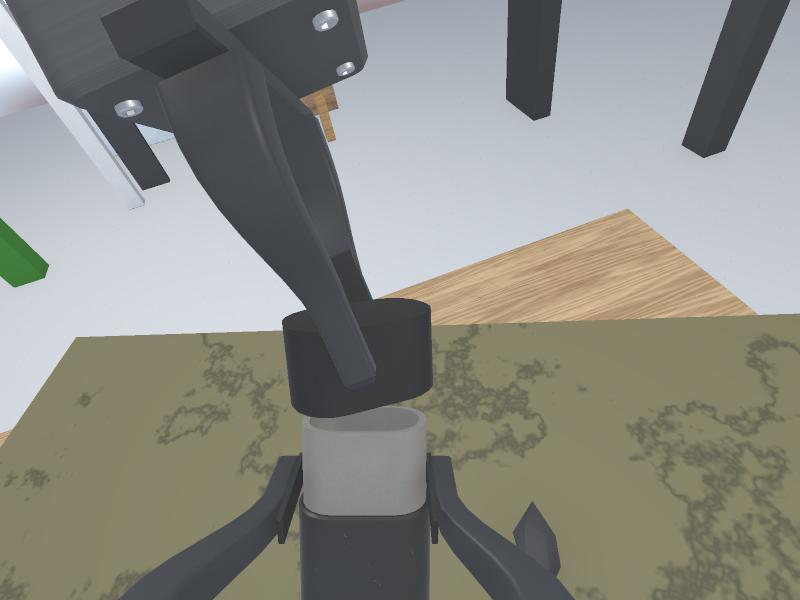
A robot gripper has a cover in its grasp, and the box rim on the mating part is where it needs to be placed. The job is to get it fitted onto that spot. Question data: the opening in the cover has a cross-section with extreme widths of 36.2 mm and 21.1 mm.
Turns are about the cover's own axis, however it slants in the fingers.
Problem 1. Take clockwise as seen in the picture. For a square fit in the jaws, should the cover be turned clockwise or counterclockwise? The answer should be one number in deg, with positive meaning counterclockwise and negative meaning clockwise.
-25
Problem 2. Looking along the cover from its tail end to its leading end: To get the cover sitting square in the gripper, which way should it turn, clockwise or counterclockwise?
Clockwise
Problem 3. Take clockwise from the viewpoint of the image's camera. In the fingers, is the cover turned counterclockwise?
Yes
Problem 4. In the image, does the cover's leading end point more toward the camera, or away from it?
Away
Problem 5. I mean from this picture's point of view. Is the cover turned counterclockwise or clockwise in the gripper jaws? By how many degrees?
Counterclockwise, 25°
